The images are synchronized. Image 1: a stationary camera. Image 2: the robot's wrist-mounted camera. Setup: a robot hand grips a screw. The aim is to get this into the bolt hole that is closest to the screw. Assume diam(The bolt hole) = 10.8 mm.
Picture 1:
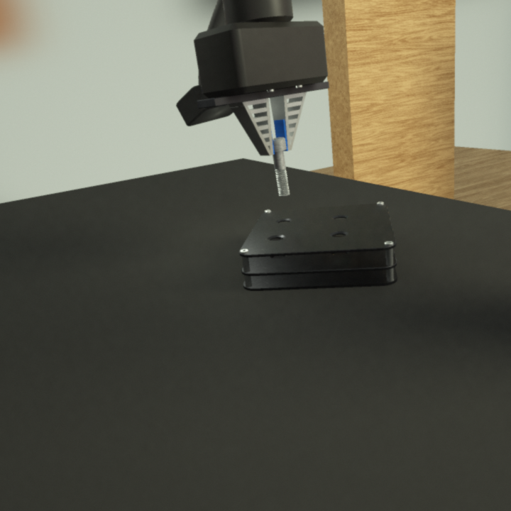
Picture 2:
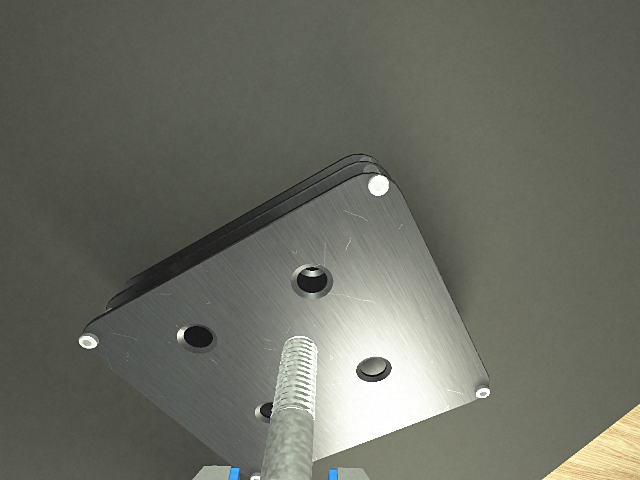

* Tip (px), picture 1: (284,195)
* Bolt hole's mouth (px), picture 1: (283,220)
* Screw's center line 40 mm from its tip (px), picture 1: (277,149)
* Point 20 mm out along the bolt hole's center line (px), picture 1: (281,199)
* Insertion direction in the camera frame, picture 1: [0.12, 0.94, 0.32]
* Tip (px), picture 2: (300,347)
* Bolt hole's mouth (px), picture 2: (312,282)
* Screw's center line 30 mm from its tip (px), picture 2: (288,453)
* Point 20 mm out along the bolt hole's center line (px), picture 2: (311,320)
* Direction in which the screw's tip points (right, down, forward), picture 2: [-0.01, -0.42, 0.91]
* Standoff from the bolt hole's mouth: 25 mm
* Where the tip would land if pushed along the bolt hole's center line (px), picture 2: (303,296)
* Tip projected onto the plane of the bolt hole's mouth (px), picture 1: (287,222)
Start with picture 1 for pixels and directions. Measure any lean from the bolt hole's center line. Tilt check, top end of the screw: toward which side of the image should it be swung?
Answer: Right
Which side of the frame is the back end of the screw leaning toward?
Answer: Left
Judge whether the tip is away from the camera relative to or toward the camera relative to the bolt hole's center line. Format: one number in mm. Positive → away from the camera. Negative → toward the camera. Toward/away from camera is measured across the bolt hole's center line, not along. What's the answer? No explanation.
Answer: -6
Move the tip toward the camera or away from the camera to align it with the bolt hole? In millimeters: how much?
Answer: Away, 6 mm
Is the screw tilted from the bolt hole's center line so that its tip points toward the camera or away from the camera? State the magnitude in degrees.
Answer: 0°
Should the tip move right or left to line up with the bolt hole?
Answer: Left
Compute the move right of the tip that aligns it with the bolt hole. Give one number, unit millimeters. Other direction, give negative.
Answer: -3
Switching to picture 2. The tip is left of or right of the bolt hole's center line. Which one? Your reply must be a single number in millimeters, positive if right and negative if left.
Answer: -3
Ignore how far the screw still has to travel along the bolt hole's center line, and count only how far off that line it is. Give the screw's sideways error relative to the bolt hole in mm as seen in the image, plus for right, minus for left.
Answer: -3 mm
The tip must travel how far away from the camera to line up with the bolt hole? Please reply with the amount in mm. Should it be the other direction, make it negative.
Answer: -6
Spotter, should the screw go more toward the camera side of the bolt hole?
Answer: Yes
